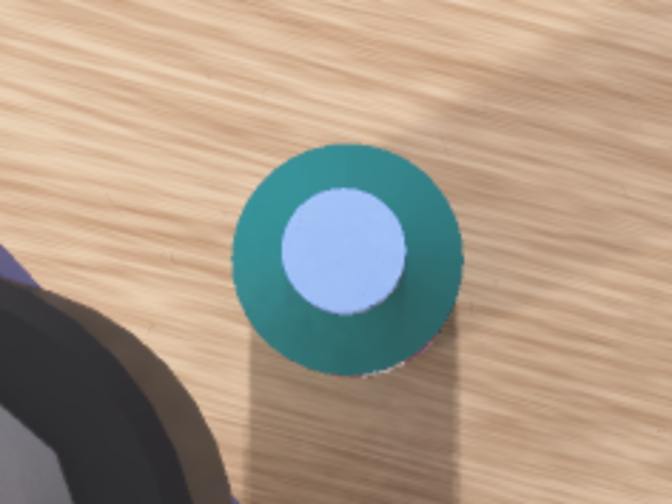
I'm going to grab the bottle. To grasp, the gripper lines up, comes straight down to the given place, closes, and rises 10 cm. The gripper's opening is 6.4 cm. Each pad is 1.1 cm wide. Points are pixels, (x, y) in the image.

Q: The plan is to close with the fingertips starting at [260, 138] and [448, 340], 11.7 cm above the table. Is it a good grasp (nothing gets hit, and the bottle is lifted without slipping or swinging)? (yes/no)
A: yes
